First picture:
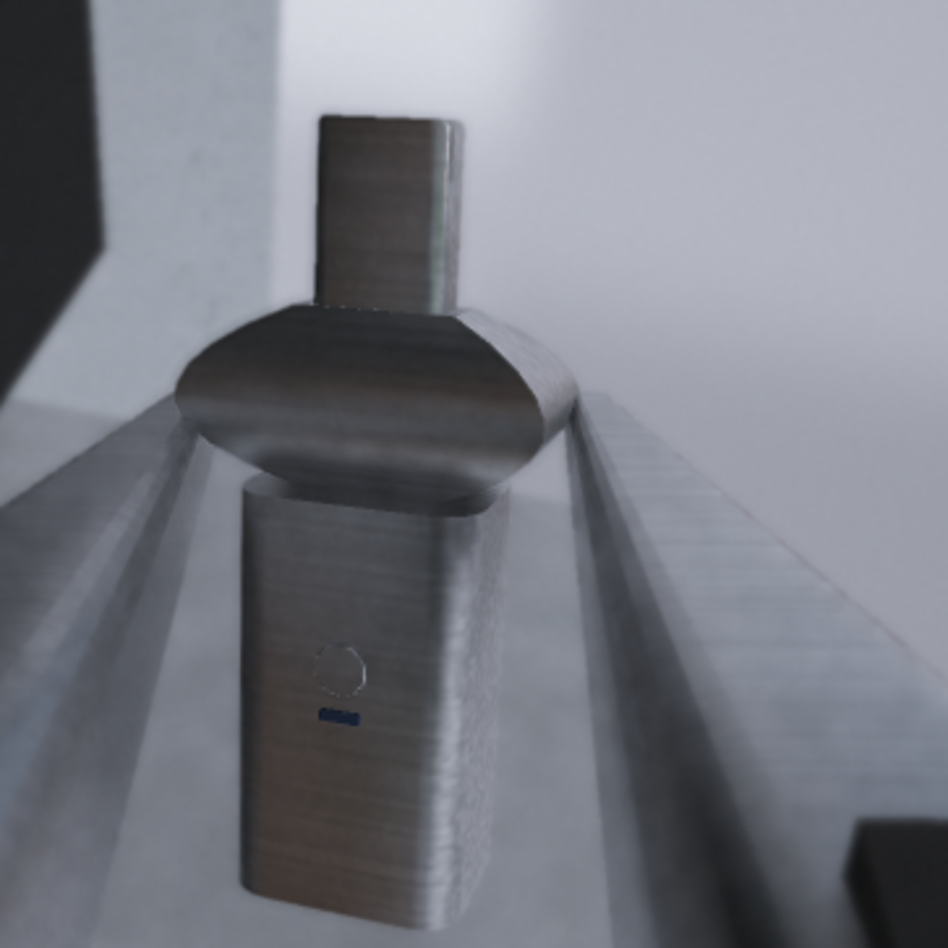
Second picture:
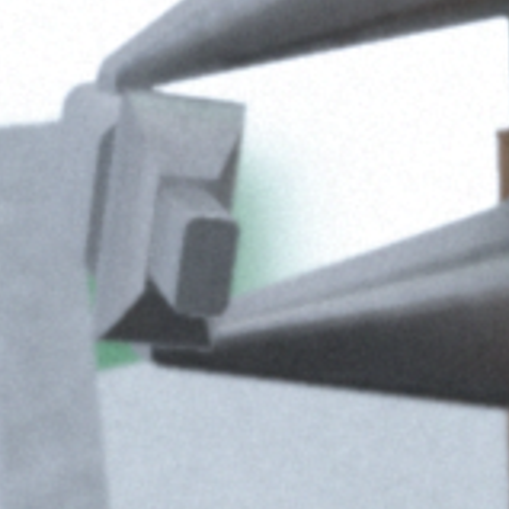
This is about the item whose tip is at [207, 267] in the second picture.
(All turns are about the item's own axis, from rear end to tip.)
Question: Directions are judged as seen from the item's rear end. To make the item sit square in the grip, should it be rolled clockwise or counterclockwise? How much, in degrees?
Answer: 15 degrees clockwise
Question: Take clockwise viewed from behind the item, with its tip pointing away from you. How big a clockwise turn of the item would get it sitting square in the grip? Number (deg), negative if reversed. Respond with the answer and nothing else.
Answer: 15
